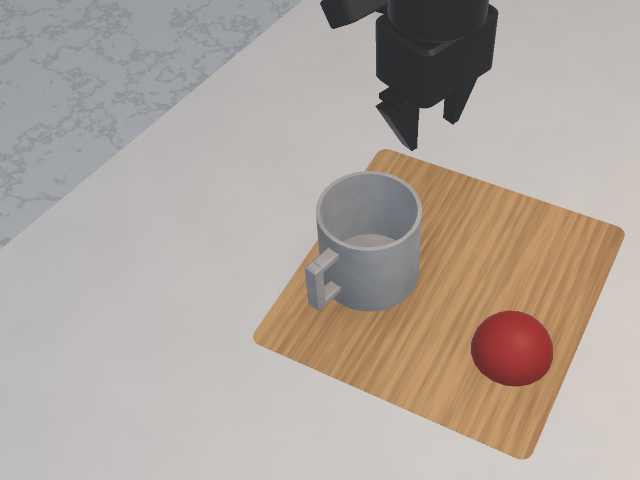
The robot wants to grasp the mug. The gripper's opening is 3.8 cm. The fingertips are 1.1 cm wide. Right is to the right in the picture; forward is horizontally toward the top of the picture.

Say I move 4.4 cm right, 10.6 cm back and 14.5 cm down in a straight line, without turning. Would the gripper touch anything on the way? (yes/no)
yes
